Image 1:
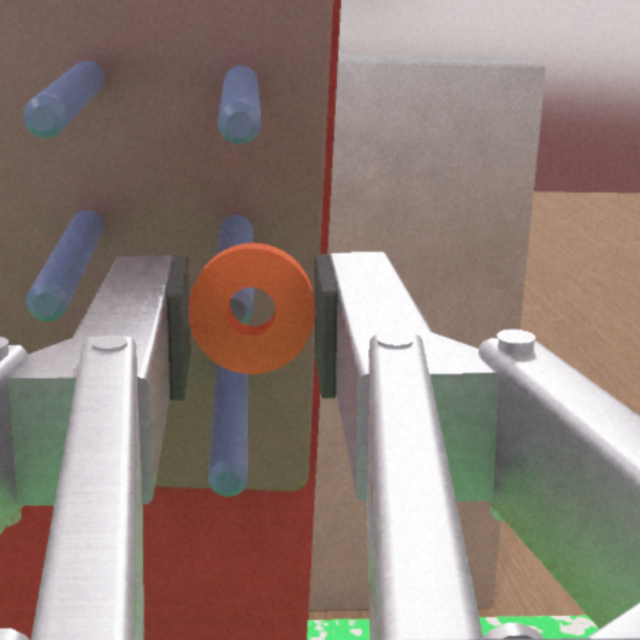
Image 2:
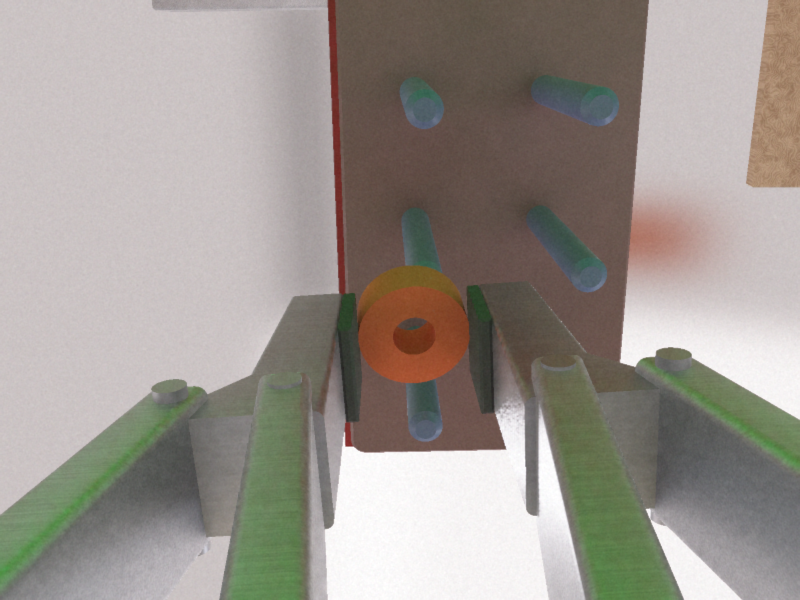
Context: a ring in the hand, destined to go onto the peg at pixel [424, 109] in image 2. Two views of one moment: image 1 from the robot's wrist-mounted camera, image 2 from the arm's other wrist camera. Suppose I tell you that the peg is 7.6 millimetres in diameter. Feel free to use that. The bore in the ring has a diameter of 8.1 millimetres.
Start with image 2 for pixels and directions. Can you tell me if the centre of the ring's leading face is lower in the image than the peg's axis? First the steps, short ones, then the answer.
Leading end at (410, 312), peg at (424, 109)
Gap along the axis ≈ 8.0 mm
Pushed straight on, it lands at (409, 300)
Its miss has a component of 189.8 px down in the image
Scale that way ≈ 4.9 px/mm
Offset = 189.8 / 4.9 = 38.7 mm
Final answer: Yes
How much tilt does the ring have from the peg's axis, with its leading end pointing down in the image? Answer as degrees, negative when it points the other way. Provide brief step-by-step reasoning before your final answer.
Leading end at (410, 312)
10 mm back along its center line: (414, 338)
If it were straight, that would be at (412, 329)
The difference has a component of 8.7 px down in the image
At about 5.0 px/mm, that's 8.7 / 5.0 = 1.7 mm
Its tail end leans asin(1.7 / 10) = 10° that way, so its leading end points up in the image
Final answer: -10
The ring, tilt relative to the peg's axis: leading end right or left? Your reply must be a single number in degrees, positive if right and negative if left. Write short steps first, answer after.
Leading end at (410, 312)
10 mm back along its center line: (414, 338)
If it were straight, that would be at (412, 329)
The difference has a component of 2.7 px right
At about 5.33 px/mm, that's 2.7 / 5.33 = 0.5 mm
Its tail end leans asin(0.5 / 10) = 3° that way, so its leading end points left
Final answer: -3
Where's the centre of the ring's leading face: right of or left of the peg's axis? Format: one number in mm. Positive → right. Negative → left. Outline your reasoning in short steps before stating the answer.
Leading end at (410, 312), peg at (424, 109)
Gap along the axis ≈ 8.0 mm
Pushed straight on, it lands at (409, 300)
Its miss has a component of 14.4 px left
Scale that way ≈ 4.97 px/mm
Offset = 14.4 / 4.97 = 2.9 mm
Final answer: -2.9
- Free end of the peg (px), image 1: (228, 482)
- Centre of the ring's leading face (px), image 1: (253, 303)
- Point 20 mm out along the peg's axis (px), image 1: (226, 537)
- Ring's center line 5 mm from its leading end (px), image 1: (252, 307)
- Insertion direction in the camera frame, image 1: [0.01, -0.25, 0.97]
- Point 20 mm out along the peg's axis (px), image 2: (430, 119)
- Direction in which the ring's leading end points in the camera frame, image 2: [-0.07, -0.47, 0.88]
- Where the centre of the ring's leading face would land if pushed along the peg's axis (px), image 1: (253, 288)
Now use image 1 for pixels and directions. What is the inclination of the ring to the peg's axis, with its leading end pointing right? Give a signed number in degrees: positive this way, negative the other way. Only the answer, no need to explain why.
3
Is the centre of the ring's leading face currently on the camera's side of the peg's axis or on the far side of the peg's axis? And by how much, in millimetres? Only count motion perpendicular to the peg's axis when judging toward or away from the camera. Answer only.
Camera's side, 38.6 mm
